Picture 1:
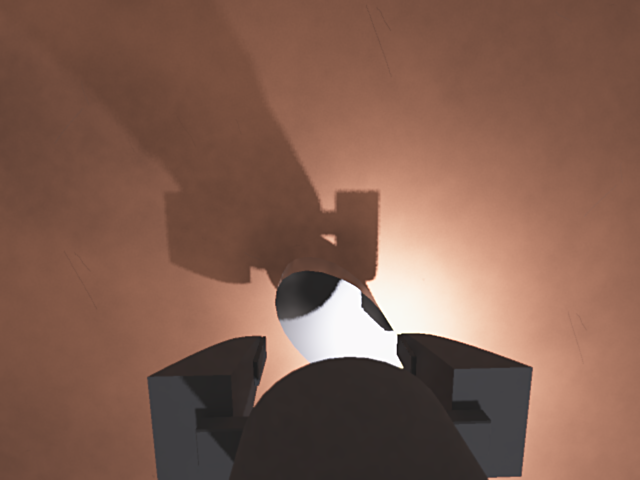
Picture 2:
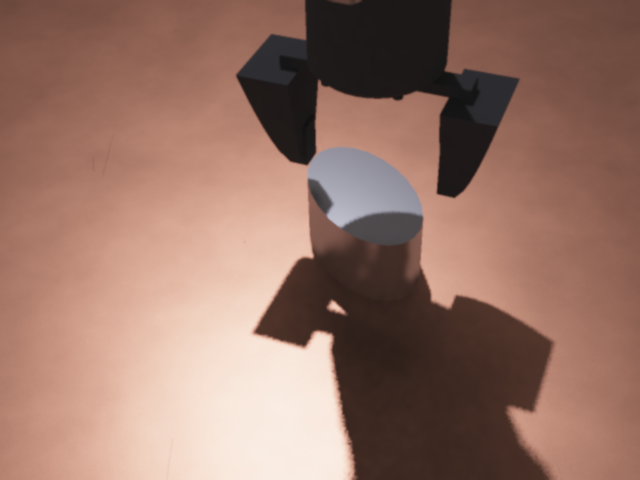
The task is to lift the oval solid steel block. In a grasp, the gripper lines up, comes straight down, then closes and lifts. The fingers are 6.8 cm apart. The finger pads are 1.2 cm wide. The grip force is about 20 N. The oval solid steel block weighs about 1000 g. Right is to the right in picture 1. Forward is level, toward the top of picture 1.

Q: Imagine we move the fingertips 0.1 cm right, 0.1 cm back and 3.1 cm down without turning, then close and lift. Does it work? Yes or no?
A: No

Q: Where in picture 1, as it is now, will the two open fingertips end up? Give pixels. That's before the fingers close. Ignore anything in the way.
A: (275, 324) and (383, 321)

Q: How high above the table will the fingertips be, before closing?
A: 1.9 cm
